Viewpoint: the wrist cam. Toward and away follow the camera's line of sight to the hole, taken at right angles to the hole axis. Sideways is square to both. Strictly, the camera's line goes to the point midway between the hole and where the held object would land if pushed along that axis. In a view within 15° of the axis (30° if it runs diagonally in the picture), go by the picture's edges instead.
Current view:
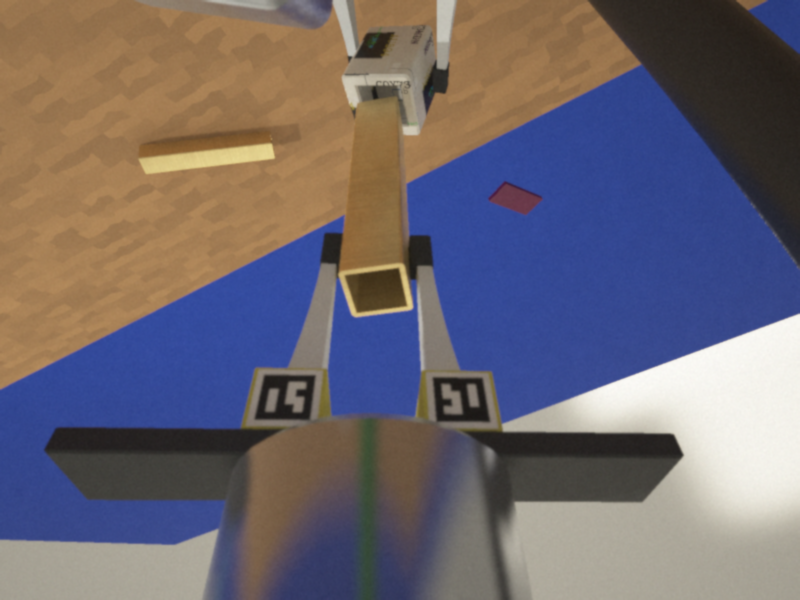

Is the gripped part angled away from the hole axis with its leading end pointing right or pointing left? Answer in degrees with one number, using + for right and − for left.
-10
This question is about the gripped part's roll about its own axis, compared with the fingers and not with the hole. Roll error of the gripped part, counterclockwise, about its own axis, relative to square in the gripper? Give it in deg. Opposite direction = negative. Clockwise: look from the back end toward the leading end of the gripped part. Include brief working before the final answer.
Across its leading end, its midline runs from [360, 122] to [400, 116]
Square in the fingers, that would run from [360, 118] to [400, 120]
So it's rolled about 12° counterclockwise
So: +12
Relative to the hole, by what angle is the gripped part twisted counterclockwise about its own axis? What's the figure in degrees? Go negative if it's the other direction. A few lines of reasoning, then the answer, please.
Across its leading end, its midline runs from [360, 122] to [400, 116]
Matched to the hole, that would run from [360, 122] to [400, 116]
So it's rolled about 0°
So: 0
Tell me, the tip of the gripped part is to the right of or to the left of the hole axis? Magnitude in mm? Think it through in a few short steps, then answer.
Leading end at [380, 119], hole at [382, 106]
Gap along the axis ≈ 7.6 mm
Pushed straight in, it lands at [385, 109]
Its miss has a component of 3.6 px right
Scale that way ≈ 2.05 px/mm
Offset = 3.6 / 2.05 = 1.8 mm
So: Right, 1.8 mm
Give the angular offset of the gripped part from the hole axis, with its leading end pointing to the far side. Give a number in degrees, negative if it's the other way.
+21
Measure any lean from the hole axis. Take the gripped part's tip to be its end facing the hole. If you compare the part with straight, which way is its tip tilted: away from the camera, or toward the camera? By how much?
Away from the camera, 21 degrees
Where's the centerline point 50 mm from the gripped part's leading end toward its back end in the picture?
[379, 171]
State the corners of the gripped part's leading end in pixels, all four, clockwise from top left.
[356, 103], [397, 95], [403, 135], [364, 141]
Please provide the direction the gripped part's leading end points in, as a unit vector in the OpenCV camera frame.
[-0.02, -0.69, 0.72]
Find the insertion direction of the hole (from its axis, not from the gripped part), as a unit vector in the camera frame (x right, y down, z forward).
[0.28, -0.82, 0.49]
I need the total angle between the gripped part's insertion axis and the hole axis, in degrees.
23°
